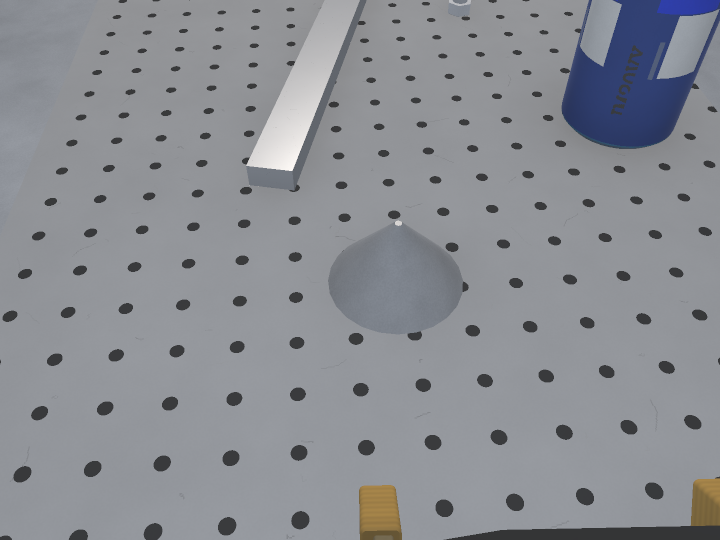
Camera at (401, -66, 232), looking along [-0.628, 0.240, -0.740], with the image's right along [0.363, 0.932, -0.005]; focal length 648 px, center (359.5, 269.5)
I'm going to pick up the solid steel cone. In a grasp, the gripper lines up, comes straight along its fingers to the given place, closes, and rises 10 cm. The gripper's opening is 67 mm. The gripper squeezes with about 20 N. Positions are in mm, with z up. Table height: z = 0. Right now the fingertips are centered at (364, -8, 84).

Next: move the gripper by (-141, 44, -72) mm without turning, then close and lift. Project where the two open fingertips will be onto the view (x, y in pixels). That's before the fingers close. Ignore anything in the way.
(356, 265) and (501, 262)

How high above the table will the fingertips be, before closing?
12 mm

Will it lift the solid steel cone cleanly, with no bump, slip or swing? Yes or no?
No
